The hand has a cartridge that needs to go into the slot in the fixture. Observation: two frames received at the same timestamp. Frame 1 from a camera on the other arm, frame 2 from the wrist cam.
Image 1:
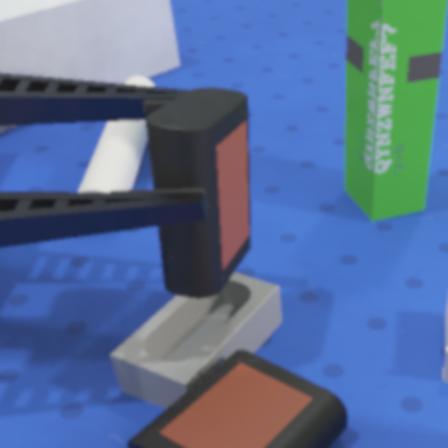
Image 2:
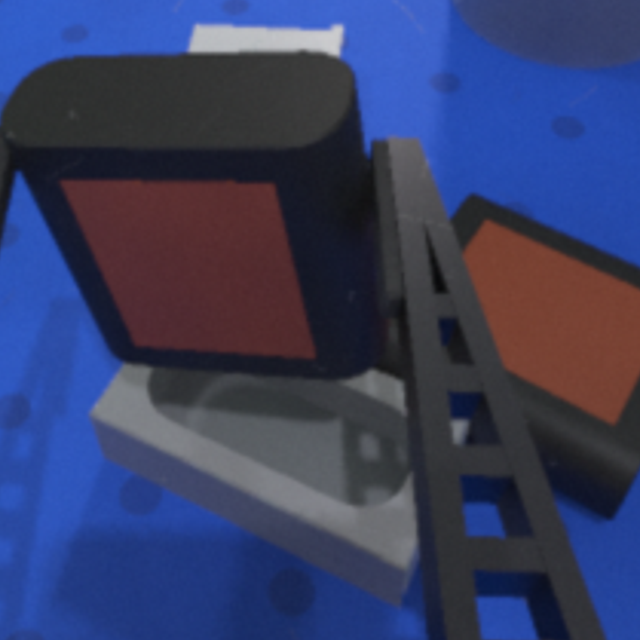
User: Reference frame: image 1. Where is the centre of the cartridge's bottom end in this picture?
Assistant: (210, 265)
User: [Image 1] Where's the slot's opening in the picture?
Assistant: (199, 317)
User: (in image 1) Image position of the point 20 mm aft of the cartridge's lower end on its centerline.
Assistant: (205, 190)
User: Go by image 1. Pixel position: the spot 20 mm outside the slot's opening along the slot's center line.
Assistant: (187, 255)
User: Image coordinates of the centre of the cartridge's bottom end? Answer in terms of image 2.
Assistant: (243, 326)
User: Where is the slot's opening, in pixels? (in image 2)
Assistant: (278, 411)
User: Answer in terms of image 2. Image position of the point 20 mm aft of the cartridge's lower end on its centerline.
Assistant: (210, 223)
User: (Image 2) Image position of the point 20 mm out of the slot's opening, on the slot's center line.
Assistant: (274, 331)
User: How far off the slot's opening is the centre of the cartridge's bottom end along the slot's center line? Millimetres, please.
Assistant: 14.3 mm
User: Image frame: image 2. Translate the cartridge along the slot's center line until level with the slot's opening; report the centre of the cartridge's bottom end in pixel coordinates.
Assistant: (248, 382)
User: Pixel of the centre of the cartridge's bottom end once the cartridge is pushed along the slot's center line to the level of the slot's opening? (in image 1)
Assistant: (217, 308)
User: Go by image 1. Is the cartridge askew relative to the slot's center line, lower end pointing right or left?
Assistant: left
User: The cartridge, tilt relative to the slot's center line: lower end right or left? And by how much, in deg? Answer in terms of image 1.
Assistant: left, 5.2°
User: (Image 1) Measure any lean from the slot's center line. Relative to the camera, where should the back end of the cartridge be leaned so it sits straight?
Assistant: Toward the camera
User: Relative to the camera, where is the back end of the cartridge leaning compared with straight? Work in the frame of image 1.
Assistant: Away from the camera
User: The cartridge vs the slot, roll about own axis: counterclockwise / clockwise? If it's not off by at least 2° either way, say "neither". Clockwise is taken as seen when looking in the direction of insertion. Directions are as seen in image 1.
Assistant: counterclockwise
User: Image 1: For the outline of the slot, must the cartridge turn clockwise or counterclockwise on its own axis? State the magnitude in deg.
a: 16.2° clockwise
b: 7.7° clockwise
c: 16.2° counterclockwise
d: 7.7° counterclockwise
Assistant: a
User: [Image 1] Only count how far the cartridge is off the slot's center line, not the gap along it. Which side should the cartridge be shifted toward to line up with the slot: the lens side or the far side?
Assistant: the lens side
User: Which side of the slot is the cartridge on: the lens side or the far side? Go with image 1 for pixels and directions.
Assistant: the far side
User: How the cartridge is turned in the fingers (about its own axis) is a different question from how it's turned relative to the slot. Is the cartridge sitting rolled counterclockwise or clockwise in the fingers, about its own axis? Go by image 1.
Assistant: clockwise
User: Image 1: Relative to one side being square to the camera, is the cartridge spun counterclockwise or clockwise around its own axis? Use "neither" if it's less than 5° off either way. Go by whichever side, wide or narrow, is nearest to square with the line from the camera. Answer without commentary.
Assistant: clockwise
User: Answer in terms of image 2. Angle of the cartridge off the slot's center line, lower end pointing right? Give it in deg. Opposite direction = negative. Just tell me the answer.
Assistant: +8.0
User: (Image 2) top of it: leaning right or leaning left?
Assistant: left
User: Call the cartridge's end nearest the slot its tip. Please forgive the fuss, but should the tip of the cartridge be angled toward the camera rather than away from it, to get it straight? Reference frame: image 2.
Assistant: No
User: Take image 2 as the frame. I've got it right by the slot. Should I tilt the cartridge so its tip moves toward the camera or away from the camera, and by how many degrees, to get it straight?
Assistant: Tip away from the camera, 4.0°
